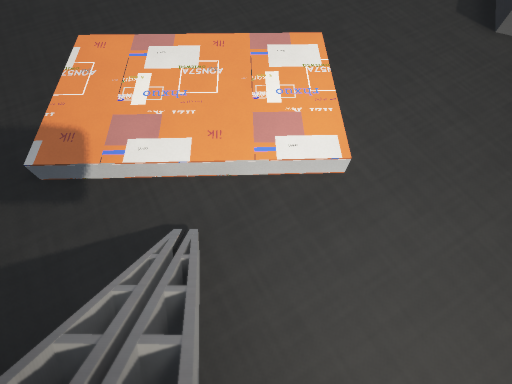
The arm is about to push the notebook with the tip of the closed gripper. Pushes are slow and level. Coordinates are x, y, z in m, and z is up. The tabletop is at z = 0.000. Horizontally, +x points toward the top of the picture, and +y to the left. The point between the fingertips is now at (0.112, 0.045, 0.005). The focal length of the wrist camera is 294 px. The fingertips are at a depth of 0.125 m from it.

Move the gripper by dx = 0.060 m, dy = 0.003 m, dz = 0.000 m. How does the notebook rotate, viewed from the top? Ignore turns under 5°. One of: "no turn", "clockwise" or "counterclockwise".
no turn
